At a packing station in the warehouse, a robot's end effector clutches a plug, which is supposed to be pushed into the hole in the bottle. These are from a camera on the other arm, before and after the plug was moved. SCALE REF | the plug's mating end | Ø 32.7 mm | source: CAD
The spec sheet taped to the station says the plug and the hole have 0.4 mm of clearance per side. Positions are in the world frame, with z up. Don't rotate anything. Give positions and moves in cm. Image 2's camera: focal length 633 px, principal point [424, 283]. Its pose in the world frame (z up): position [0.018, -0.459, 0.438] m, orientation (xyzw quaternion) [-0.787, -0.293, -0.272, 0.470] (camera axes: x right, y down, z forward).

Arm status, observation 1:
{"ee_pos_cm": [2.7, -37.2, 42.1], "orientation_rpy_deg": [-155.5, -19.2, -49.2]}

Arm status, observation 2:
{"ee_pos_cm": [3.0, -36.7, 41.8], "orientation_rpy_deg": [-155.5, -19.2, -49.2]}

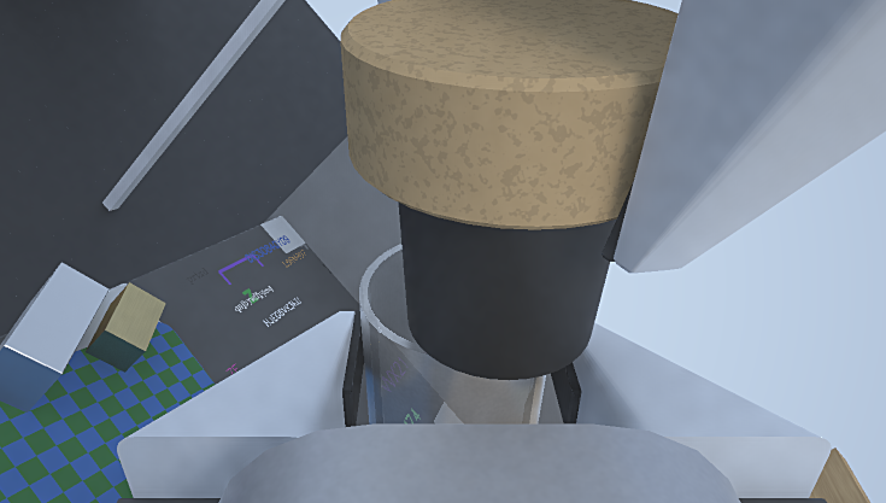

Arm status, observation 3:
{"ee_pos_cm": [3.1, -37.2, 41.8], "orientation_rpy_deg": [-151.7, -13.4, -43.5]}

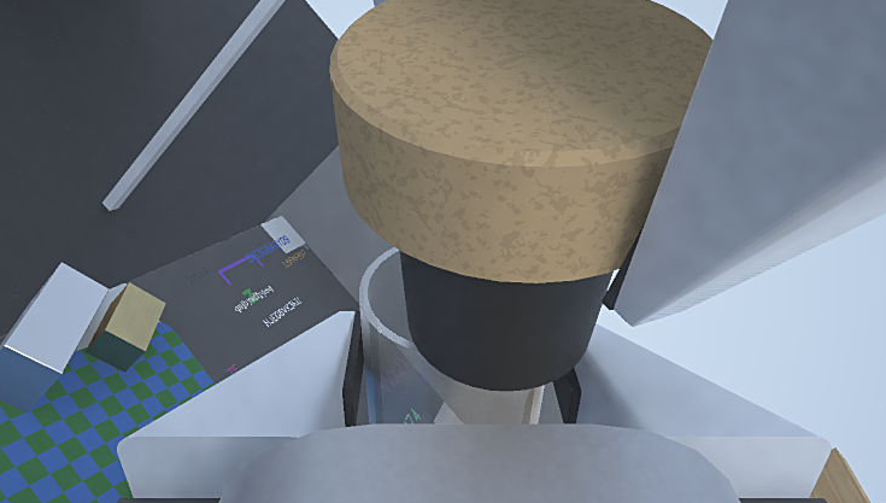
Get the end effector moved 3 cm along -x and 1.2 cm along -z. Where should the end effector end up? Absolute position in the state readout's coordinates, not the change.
[0.1, -37.2, 40.6]
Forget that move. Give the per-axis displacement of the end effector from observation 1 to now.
[0.4, 0.0, -0.3]
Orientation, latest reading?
[-151.7, -13.4, -43.5]
